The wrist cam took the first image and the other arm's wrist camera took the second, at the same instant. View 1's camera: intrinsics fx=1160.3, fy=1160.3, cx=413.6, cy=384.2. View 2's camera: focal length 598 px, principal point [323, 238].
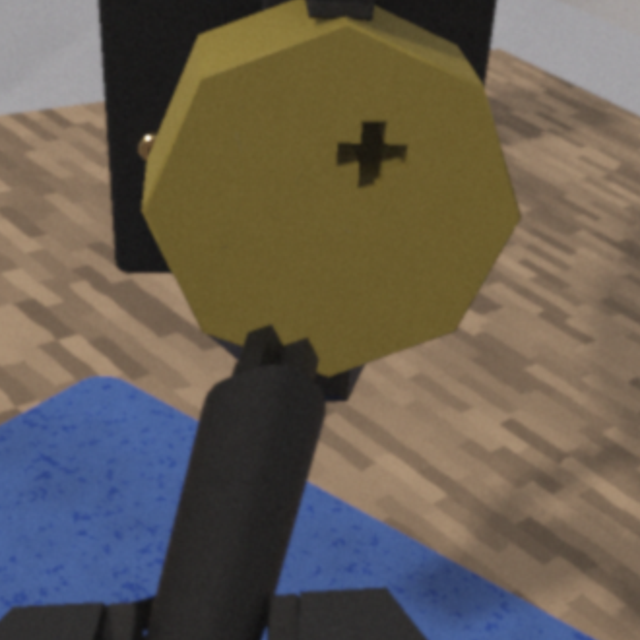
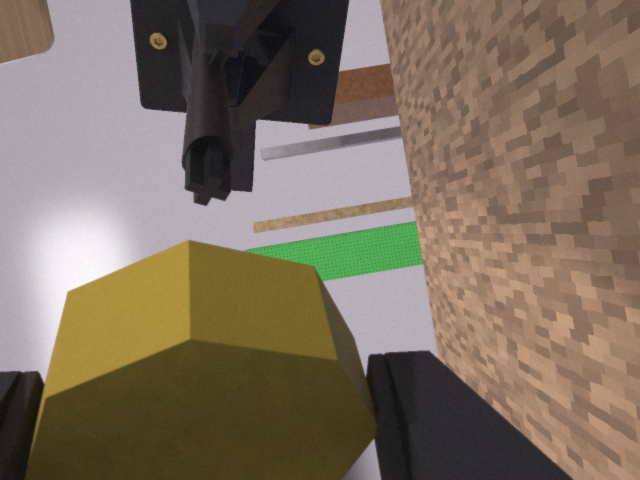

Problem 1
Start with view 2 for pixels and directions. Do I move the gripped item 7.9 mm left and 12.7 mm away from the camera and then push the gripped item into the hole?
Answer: No. Swing the gripped item's back end 12° away from the camera, pivoting on its tip. Roll it 27° clockwise, as seen from its back end. Then make that move, and push it straight in.

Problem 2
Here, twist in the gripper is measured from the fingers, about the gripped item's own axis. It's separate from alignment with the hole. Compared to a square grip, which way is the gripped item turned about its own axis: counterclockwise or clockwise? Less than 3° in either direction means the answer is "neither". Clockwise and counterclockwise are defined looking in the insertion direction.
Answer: counterclockwise
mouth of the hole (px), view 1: [372, 155]
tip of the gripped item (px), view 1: [277, 358]
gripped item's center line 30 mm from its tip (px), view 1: [217, 585]
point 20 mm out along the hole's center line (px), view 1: [397, 230]
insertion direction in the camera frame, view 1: [-0.15, -0.53, 0.84]
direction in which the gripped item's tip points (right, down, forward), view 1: [0.05, -0.56, 0.83]
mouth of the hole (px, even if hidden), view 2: [158, 375]
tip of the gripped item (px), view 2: [208, 191]
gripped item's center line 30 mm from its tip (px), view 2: [207, 83]
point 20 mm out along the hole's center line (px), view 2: [161, 281]
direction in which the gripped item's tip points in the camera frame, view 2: [0.12, 0.77, -0.62]
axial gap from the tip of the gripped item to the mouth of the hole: 28.5 mm
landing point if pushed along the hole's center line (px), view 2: [215, 312]
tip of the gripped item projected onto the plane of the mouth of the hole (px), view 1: [263, 230]
